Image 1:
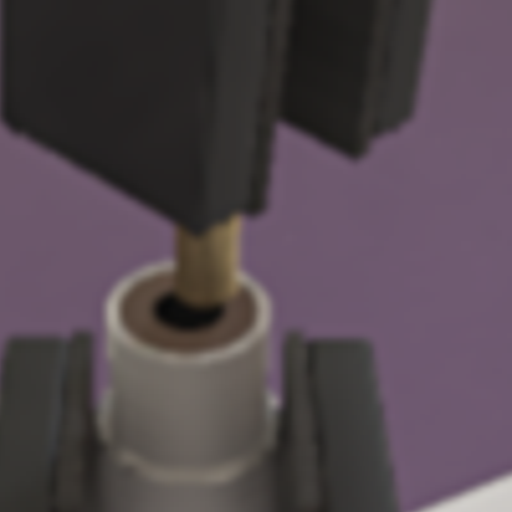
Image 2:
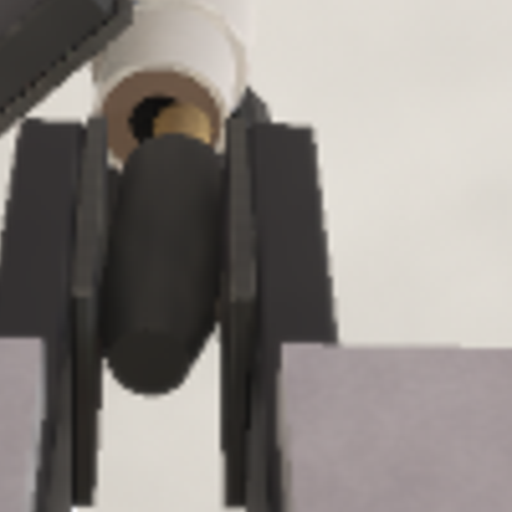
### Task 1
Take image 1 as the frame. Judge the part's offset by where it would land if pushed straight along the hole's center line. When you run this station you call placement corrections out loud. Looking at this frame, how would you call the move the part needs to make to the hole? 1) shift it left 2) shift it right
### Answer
1
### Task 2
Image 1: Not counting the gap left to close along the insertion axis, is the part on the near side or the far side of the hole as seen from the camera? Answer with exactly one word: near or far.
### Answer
far
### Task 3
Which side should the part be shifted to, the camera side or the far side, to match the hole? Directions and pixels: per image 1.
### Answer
The camera side, 2 mm.
